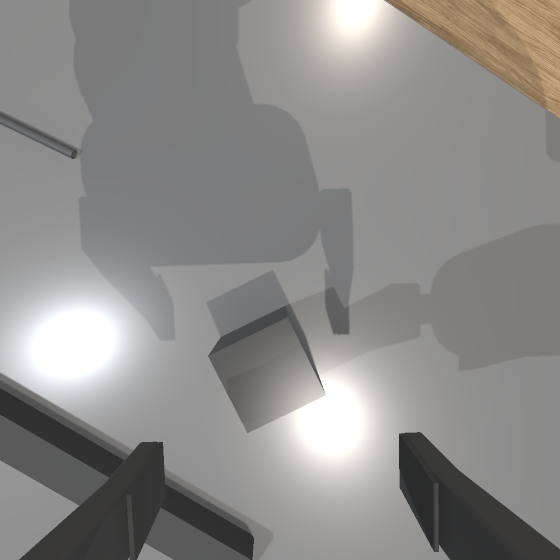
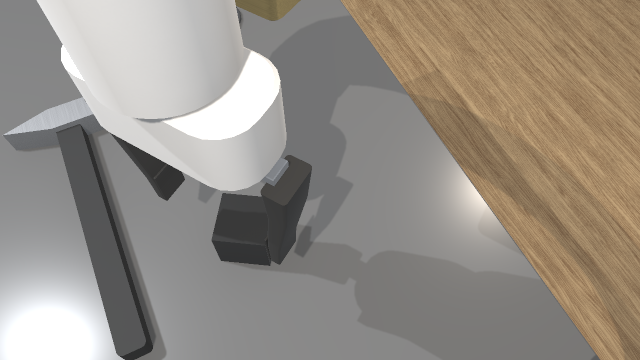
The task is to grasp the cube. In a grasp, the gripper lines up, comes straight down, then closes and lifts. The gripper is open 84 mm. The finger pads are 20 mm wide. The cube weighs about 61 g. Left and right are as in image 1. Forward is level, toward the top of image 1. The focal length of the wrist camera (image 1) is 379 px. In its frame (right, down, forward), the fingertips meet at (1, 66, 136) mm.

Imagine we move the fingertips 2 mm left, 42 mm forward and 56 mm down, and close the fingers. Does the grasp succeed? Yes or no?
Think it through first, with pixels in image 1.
Open fingertips: (192, 324) and (360, 319)
Their height above the table: 26 mm
Way in: clear.
The fingers overlap it by 15 mm from their tips.
They meet a corner or a slope.
That's too steep for friction to hold.
Answer: No
